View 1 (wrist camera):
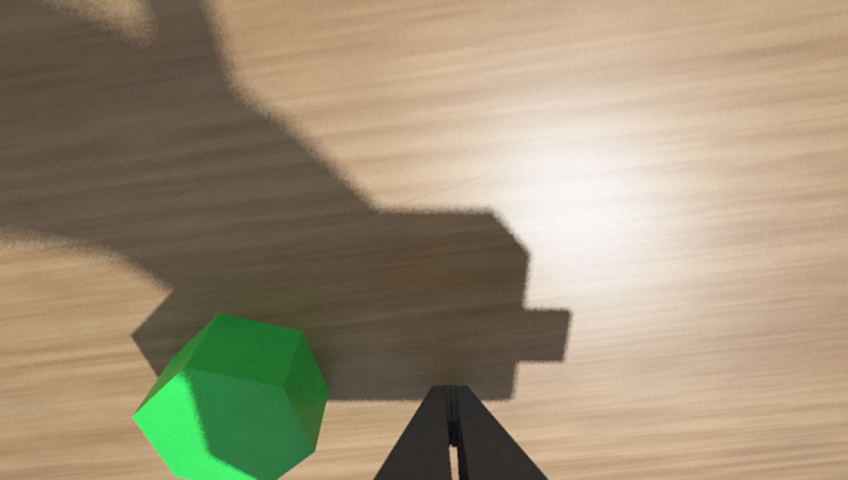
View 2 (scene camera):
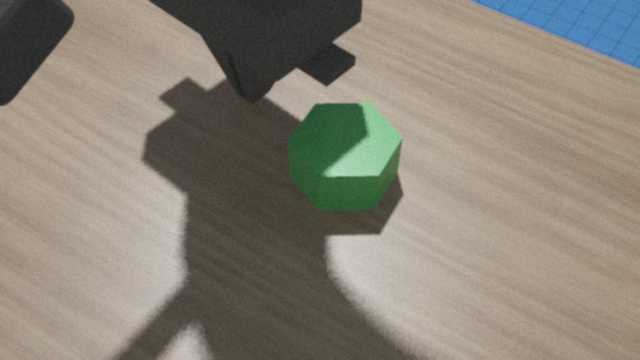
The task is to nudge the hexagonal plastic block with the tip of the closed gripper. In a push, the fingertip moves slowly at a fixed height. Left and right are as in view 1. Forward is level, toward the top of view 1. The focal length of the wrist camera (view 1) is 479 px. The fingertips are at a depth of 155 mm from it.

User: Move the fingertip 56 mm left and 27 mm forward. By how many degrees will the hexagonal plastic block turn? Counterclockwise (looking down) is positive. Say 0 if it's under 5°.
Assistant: 31

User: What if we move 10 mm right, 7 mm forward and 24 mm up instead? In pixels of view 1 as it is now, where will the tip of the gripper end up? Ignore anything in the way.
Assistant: [492, 444]
